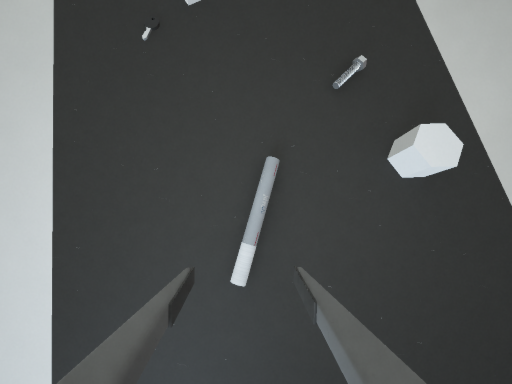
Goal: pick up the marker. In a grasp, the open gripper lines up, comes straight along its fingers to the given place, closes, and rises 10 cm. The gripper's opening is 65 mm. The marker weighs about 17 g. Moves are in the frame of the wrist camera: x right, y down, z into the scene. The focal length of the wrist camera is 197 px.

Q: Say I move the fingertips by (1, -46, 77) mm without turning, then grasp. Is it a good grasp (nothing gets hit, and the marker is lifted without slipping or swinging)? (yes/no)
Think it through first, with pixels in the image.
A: Open fingertips: (218, 199) and (280, 199)
Their height above the table: 21 mm
Way in: clear.
Between the pads: nothing. They close 4 mm short of it.
Answer: no
